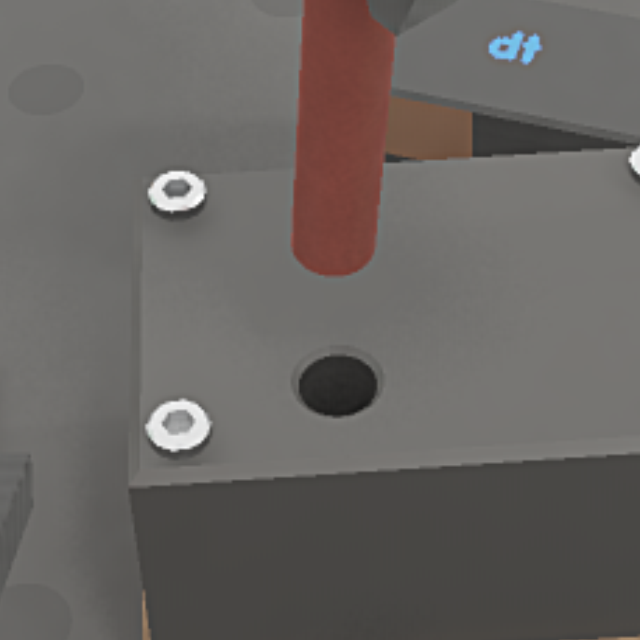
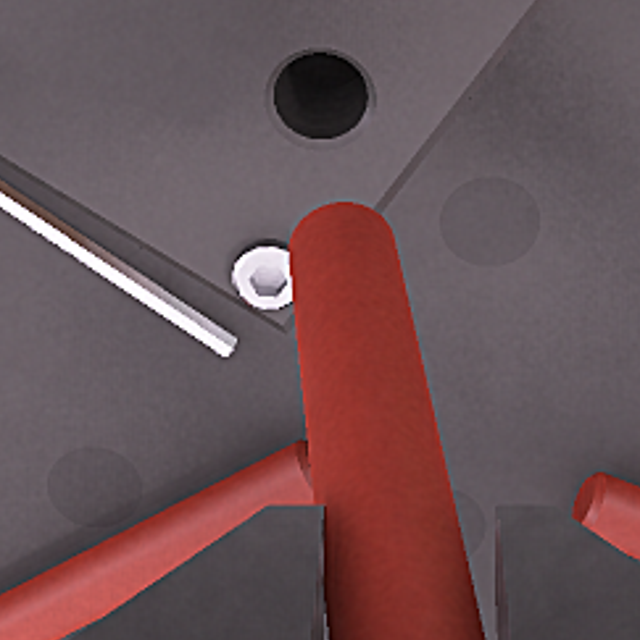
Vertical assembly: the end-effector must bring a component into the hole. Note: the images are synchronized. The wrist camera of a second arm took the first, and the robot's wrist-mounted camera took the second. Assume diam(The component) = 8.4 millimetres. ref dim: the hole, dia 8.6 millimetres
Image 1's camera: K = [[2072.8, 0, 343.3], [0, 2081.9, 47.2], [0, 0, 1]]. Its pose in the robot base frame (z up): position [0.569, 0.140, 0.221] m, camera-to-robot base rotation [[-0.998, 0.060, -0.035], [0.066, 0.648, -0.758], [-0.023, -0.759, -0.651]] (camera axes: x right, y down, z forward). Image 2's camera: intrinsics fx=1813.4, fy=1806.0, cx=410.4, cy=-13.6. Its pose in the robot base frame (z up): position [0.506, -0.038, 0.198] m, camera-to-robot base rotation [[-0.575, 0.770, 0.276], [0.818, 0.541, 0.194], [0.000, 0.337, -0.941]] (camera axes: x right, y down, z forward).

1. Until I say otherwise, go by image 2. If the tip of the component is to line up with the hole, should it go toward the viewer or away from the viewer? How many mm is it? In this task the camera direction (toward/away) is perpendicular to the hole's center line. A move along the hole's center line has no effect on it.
toward, 1.8 mm

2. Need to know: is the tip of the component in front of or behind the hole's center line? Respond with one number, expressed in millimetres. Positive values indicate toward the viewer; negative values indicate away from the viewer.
-1.8
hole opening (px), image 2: (320, 99)
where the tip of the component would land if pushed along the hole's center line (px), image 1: (338, 405)
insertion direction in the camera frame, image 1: [0.02, 0.76, 0.65]
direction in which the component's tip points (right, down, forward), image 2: [-0.11, -0.33, 0.94]

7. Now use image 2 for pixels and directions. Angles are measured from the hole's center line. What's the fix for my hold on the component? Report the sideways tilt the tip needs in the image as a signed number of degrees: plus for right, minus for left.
6°

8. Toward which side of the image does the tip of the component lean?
Left
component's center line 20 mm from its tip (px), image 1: (342, 112)
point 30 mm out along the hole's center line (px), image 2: (301, 258)
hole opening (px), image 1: (337, 380)

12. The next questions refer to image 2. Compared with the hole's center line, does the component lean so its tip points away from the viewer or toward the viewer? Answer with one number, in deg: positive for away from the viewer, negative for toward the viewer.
1

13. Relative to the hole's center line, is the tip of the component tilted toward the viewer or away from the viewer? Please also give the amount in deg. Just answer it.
away, 1°
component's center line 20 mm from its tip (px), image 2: (363, 381)
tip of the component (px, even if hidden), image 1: (332, 249)

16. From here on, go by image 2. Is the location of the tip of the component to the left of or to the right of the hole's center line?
right

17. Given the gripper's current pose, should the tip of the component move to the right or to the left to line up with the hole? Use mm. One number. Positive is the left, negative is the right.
2.9
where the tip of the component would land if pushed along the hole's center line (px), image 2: (350, 120)
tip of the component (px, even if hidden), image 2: (341, 244)

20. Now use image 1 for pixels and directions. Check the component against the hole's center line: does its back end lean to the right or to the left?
right

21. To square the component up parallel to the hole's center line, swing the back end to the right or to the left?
left
